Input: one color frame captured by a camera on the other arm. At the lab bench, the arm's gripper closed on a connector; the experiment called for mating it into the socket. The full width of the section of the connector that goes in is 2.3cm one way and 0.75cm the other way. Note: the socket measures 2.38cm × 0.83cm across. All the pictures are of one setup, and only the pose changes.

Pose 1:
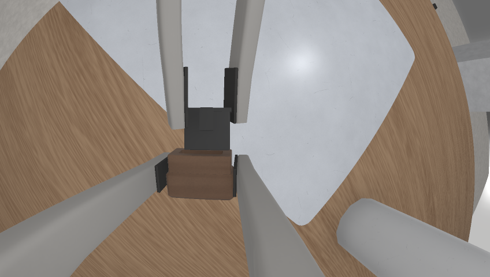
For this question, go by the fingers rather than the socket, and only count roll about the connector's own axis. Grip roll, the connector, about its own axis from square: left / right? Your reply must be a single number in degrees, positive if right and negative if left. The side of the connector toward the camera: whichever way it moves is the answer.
-25
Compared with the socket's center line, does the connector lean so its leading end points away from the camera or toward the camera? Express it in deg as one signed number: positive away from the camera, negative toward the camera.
-9
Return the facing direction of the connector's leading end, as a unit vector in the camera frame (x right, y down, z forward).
[-0.01, 1.00, 0.01]

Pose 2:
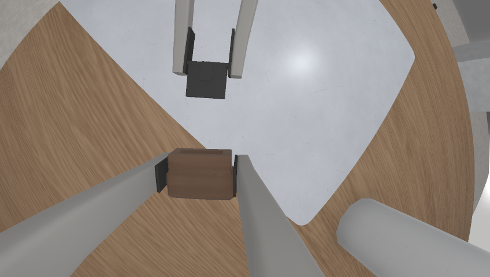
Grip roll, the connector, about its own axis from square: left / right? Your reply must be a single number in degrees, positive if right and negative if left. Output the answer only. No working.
0
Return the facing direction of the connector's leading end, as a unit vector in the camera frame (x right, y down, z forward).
[-0.09, 0.98, 0.16]

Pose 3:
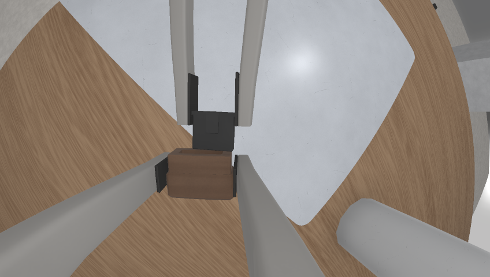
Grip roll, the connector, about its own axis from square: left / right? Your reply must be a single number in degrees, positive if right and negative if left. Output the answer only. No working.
2
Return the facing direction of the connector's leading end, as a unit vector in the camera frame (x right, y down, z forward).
[-0.06, 0.99, 0.16]

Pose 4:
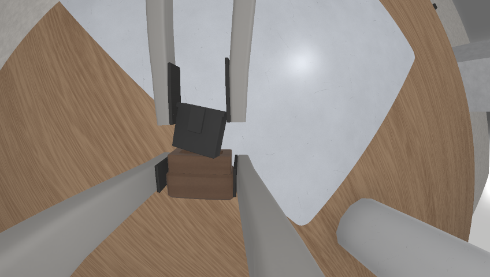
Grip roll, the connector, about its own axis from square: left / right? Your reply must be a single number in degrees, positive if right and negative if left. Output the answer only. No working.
-13
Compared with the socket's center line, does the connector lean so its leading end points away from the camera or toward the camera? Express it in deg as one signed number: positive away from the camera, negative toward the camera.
2
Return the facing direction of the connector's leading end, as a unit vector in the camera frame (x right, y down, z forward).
[-0.21, 0.96, 0.16]

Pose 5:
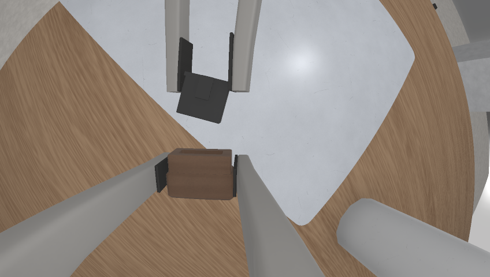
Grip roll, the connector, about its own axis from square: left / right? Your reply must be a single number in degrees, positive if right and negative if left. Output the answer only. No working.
10
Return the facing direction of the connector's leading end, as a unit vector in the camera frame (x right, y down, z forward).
[-0.27, 0.95, 0.14]

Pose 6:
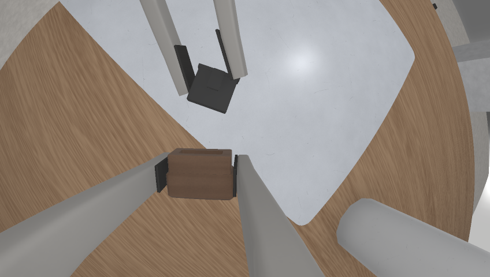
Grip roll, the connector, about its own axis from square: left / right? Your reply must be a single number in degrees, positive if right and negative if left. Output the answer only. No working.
26
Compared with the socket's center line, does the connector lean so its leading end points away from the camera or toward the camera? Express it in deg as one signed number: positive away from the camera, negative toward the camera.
-8
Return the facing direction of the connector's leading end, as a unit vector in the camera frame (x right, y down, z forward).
[-0.33, 0.94, -0.03]

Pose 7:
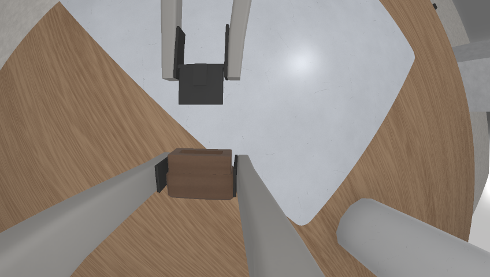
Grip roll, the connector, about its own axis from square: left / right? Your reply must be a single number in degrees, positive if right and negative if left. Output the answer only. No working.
0
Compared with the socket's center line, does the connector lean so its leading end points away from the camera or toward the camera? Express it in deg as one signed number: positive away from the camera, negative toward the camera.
0
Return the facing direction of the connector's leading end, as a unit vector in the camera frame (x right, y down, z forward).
[-0.02, 0.99, 0.16]
